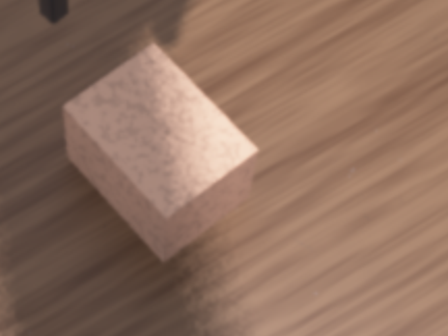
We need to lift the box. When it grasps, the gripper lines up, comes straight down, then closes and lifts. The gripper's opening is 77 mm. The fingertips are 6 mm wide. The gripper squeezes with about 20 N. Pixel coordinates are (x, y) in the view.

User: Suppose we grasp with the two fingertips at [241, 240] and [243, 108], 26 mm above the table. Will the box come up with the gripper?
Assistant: No
